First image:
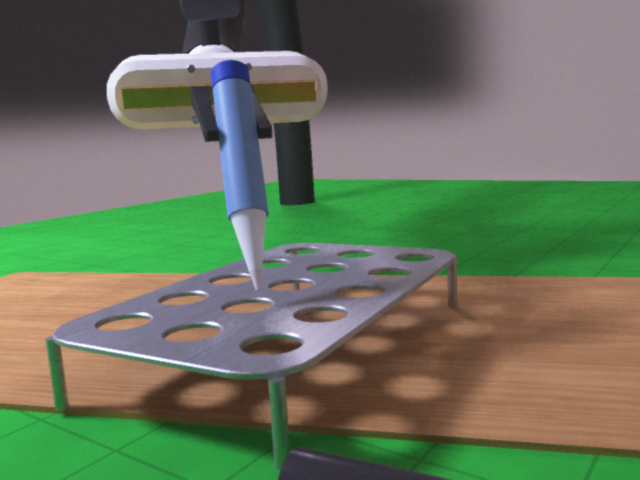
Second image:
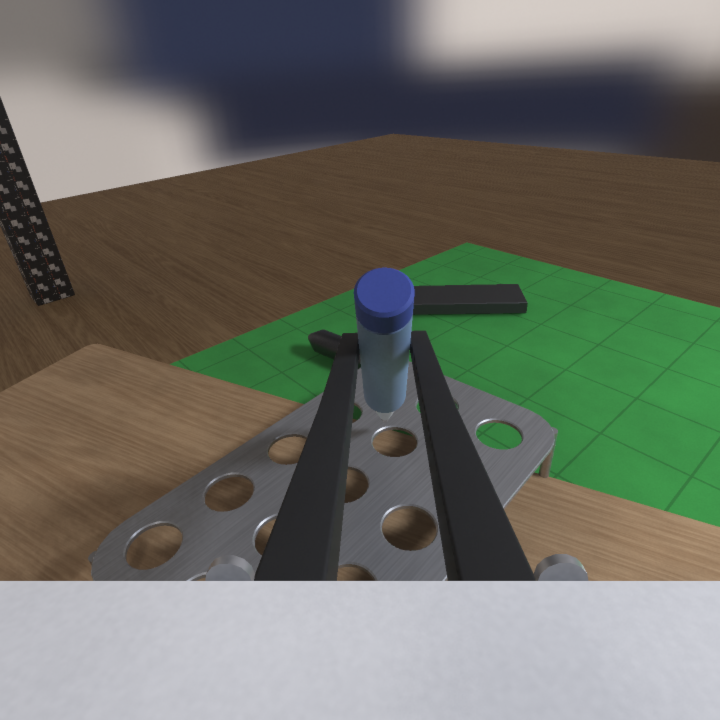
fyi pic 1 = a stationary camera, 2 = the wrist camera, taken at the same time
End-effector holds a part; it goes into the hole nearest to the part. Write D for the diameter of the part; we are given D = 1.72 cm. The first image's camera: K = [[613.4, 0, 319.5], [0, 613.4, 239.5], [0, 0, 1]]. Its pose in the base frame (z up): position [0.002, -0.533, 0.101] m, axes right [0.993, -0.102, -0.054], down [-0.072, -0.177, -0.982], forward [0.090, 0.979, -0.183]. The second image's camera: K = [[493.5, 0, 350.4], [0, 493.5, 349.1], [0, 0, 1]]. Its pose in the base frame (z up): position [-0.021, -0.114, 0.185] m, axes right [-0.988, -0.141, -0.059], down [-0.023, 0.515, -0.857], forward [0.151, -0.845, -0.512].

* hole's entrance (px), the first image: (247, 305)
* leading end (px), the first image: (258, 290)
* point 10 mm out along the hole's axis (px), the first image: (246, 281)
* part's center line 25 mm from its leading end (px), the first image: (250, 232)
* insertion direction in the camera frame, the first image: [0.05, 0.98, 0.18]
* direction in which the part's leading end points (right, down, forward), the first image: [0.16, 0.93, -0.33]
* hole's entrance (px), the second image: (394, 440)
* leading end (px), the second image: (385, 421)
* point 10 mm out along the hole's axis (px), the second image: (394, 423)
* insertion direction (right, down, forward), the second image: [0.06, 0.86, 0.51]
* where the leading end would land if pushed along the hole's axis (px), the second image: (385, 433)
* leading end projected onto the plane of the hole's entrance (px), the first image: (259, 307)
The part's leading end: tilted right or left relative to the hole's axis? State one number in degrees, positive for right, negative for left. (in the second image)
-1
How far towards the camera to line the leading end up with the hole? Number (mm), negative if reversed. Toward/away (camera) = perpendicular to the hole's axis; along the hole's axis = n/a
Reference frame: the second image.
+5.2
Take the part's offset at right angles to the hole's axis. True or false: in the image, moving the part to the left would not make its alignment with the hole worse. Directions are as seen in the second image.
False
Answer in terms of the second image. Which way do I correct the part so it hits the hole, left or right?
right
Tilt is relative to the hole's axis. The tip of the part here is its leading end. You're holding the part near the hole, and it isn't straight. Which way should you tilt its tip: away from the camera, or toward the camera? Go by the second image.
toward
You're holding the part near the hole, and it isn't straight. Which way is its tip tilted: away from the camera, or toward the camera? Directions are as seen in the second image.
away
